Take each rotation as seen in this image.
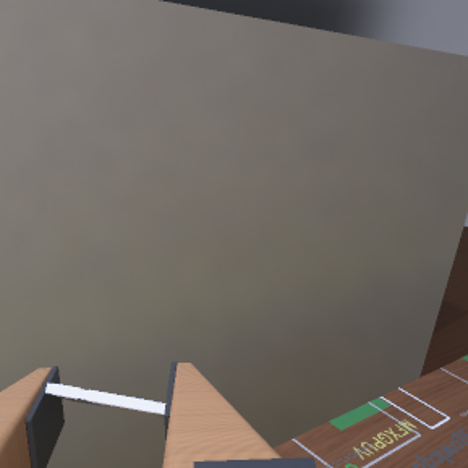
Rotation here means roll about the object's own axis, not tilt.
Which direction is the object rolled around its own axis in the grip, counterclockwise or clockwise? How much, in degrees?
12° clockwise
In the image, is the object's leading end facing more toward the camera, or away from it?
Away
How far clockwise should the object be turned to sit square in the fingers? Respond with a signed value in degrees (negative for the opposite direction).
-12
